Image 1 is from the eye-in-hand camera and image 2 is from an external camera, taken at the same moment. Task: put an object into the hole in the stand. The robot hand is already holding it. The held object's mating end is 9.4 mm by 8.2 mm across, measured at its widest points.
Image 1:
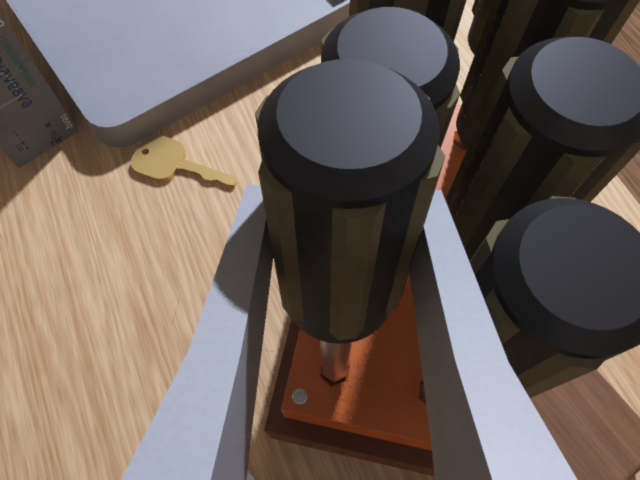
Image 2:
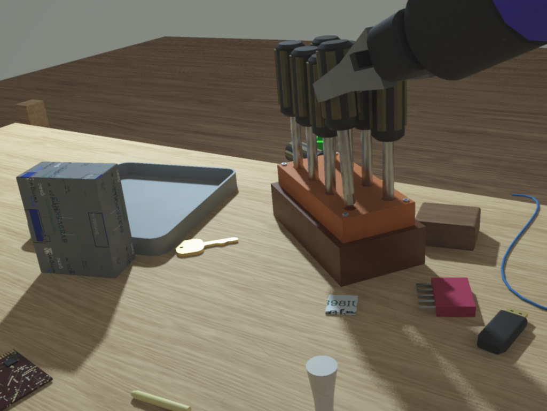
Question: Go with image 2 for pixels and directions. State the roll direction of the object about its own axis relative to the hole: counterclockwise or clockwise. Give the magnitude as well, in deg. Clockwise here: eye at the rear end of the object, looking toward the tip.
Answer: 11° counterclockwise
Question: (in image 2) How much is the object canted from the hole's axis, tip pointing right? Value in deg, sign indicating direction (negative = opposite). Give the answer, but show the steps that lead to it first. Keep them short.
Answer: Tip at [349, 203]
50 mm back along its center line: [344, 145]
If it were straight, that would be at [347, 145]
The difference has a component of 3.6 px left
At about 1.28 px/mm, that's 3.6 / 1.28 = 2.8 mm
Its rear end leans asin(2.8 / 50) = 3° that way, so its tip points right
Answer: 3
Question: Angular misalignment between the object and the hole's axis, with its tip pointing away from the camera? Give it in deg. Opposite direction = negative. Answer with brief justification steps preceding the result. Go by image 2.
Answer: If it were straight, the object would be seen about 66° from end-on
It's seen about 69° from end-on
Its rear end leans 69 - 66 = 3° away from the camera, so its tip points towards the camera
Answer: -3
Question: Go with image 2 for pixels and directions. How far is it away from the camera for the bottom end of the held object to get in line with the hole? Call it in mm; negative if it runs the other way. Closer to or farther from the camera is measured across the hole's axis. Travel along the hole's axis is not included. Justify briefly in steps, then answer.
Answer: Tip at [349, 203], hole at [350, 207]
Gap along the axis ≈ 3.4 mm
Pushed straight in, it lands at [350, 207]
Its miss has a component of 0.0 px away from the camera
Scale that way ≈ 0.51 px/mm
Offset = 0.0 / 0.51 = 0.0 mm
Answer: 0.0
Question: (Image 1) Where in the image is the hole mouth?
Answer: [334, 371]
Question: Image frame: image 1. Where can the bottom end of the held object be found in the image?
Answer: [334, 369]
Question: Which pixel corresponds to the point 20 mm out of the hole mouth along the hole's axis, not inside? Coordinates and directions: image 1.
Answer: [336, 358]
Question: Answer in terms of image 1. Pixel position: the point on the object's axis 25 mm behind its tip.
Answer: [335, 346]
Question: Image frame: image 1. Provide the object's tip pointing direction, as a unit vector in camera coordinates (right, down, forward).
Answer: [0.01, 0.49, 0.87]
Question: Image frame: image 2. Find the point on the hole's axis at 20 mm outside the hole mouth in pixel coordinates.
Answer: [349, 185]
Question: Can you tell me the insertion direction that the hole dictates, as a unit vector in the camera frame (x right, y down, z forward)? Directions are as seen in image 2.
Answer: [0.08, 0.91, 0.41]
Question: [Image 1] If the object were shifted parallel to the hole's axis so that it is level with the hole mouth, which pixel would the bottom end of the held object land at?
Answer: [334, 371]
